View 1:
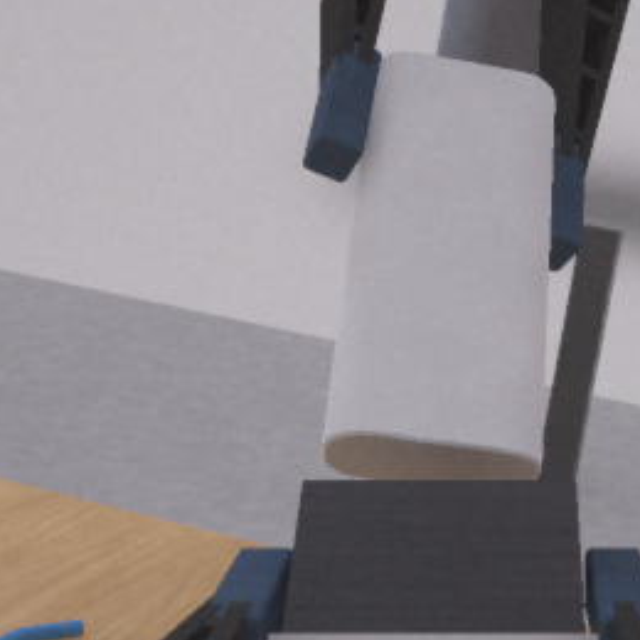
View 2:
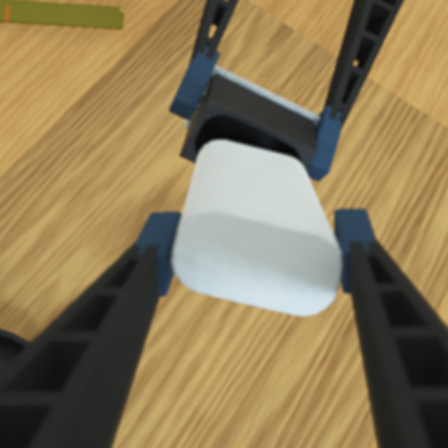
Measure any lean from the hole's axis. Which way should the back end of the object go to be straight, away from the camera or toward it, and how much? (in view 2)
Away from the camera, 15 degrees.
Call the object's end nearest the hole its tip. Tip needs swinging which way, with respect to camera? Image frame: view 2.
Toward the camera.
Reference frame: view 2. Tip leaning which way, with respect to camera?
Away from the camera.
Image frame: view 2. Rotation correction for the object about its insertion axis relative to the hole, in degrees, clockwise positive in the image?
+12
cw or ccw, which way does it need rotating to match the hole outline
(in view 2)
cw
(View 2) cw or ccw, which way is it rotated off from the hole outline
ccw
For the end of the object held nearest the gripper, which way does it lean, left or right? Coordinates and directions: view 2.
right
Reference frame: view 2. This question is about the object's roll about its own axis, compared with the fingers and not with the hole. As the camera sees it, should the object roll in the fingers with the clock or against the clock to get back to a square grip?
against the clock
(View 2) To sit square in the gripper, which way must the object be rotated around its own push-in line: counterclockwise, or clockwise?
It must be rotated counterclockwise, by 16 degrees.
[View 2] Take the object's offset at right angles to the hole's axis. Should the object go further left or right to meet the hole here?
left
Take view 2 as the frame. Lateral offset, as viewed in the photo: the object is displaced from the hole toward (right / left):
Right
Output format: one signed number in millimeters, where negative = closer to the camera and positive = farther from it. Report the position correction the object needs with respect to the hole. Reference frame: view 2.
-1.7
